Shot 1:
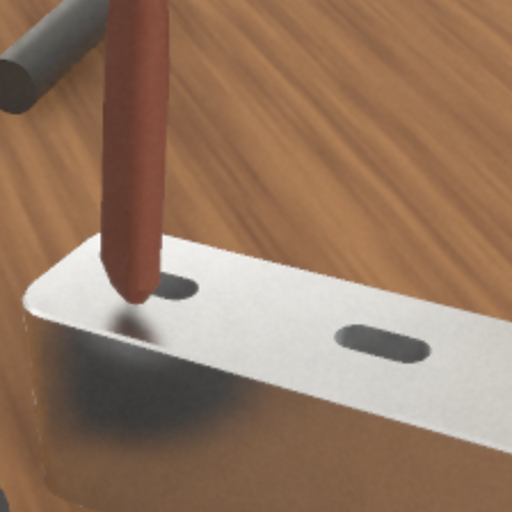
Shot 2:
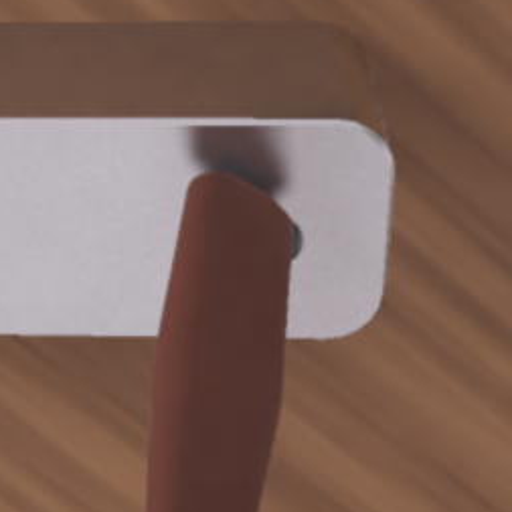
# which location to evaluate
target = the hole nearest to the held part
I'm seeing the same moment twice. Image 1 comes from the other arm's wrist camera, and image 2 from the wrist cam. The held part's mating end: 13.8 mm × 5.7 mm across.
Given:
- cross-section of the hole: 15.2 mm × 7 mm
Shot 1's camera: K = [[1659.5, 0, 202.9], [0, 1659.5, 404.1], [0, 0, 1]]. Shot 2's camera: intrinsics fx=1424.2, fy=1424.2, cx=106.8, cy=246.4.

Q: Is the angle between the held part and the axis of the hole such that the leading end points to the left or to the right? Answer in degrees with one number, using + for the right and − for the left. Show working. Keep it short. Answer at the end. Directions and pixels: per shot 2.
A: Leading end at (242, 194)
50 mm back along its center line: (206, 463)
If it were straight, that would be at (248, 435)
The difference has a component of 43.0 px to the left
At about 11.15 px/mm, that's 43.0 / 11.15 = 3.9 mm
Its rear end leans asin(3.9 / 50) = 4° that way, so its leading end points to the right
Answer: 4
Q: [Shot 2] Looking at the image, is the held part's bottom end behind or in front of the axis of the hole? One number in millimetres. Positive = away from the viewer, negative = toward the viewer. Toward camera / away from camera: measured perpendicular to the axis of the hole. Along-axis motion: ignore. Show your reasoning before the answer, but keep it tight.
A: Shot 2: leading end at (242, 194), hole at (241, 241)
Shot 1: leading end at (128, 291), hole at (155, 282)
Let g be the gap along the axis, d the offset away from shot 2's camera, and s the offset to the right in shot 2
s ≈ 0.2 mm
In shot 2 it looks -5.6 mm out along the axis: 0.46 g + 0.89 d = -5.6
In shot 1 it looks -1.1 mm out along the axis: 0.86 g + 0.43 d + 0.27 s = -1.1
Solving: g = 2.4 mm, d = -7.5 mm
Answer: -7.5
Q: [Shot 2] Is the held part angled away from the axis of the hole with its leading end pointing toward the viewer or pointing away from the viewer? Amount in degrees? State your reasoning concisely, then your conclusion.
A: Leading end at (242, 194)
50 mm back along its center line: (206, 463)
If it were straight, that would be at (248, 435)
The difference has a component of 29.1 px away from the viewer
At about 9.11 px/mm, that's 29.1 / 9.11 = 3.2 mm
Its rear end leans asin(3.2 / 50) = 4° that way, so its leading end points toward the viewer
Answer: toward, 4°
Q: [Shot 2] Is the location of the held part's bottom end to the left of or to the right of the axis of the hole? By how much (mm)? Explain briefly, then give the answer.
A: Leading end at (242, 194), hole at (241, 241)
Gap along the axis ≈ 2.5 mm
Pushed straight in, it lands at (242, 185)
Its miss has a component of 1.6 px to the right
Scale that way ≈ 8.16 px/mm
Offset = 1.6 / 8.16 = 0.2 mm
Answer: right, 0.2 mm
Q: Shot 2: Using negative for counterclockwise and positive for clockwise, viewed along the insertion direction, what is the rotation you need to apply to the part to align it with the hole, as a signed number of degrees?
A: -31°
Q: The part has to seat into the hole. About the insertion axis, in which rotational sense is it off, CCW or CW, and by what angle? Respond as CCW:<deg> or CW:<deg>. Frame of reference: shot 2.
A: CW:31
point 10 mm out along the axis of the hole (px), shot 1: (151, 227)
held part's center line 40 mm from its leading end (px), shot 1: (137, 46)
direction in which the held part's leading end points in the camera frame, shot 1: [-0.05, 0.83, 0.55]
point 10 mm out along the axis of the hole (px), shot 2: (242, 280)
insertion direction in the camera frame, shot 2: [0.07, -0.46, 0.88]
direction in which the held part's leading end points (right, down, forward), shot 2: [0.14, -0.52, 0.84]
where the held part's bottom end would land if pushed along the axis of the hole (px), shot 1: (130, 305)
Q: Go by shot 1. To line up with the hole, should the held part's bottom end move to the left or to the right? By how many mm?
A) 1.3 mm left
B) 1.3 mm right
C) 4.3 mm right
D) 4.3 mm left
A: C
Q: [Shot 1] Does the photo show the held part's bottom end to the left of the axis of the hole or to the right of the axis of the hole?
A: left
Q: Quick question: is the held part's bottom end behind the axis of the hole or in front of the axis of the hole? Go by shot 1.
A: in front
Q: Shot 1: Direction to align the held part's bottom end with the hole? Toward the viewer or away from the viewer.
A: away
